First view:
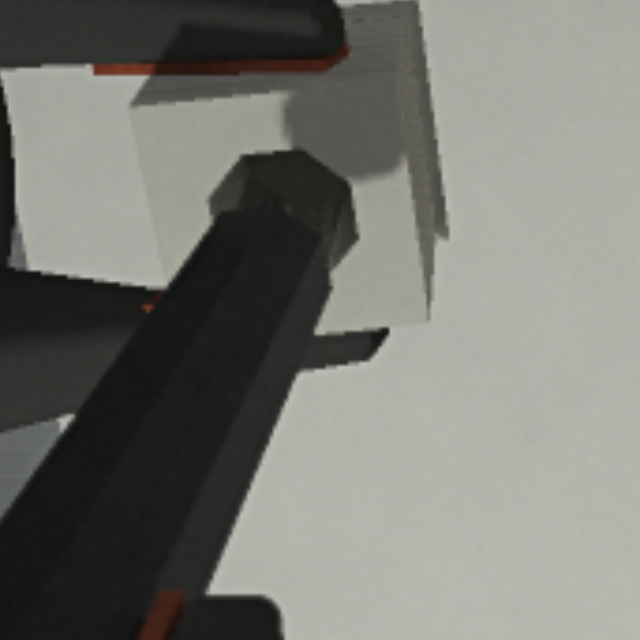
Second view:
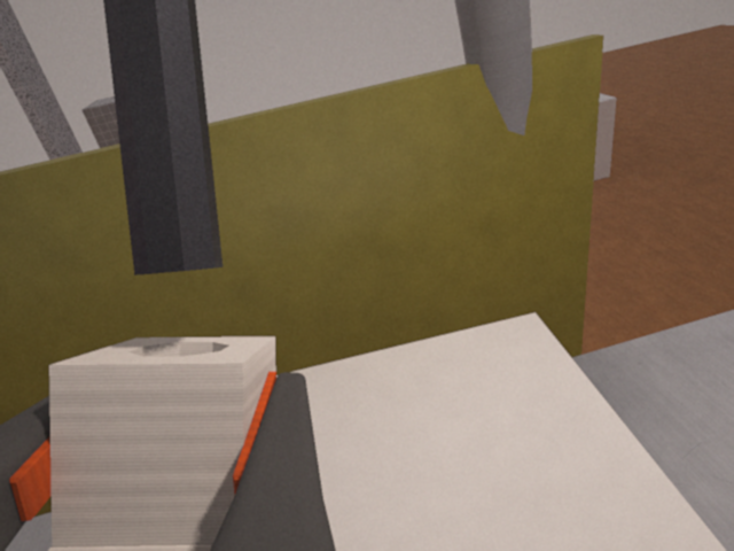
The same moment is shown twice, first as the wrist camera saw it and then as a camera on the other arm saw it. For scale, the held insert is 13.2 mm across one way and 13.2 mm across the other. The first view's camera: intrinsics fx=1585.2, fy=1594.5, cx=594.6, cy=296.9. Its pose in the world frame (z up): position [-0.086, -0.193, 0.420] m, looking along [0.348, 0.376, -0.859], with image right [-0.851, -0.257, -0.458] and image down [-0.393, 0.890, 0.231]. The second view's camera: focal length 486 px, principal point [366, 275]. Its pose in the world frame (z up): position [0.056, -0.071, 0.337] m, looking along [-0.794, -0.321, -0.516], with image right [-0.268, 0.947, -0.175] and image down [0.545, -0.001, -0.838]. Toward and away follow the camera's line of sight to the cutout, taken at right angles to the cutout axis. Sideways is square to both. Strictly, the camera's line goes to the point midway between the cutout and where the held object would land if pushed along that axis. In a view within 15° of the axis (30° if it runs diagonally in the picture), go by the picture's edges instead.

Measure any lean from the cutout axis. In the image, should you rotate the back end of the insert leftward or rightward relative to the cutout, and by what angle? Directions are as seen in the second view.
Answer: Rightward, 5.2°
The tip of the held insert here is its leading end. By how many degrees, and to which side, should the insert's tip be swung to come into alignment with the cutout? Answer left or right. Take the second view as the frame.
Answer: 5.2 degrees, left
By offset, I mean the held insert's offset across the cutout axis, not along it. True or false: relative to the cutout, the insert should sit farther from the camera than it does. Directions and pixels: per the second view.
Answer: True
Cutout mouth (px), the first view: [284, 219]
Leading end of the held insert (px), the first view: [261, 271]
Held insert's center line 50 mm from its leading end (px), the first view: [133, 501]
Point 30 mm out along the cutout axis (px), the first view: [246, 340]
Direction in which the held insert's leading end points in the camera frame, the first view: [-0.02, -0.33, 0.94]
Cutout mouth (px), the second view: [181, 348]
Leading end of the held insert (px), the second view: [180, 271]
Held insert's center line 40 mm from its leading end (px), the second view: [154, 31]
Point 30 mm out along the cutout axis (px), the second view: [179, 174]
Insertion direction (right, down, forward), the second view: [0.01, 1.00, 0.01]
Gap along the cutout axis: 13 mm
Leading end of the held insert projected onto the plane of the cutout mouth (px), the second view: [181, 349]
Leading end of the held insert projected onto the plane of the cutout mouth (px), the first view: [277, 222]
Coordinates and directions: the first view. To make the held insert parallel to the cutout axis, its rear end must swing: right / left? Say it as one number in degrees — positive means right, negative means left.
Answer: 4.0
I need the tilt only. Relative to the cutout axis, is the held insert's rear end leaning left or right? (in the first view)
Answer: Left
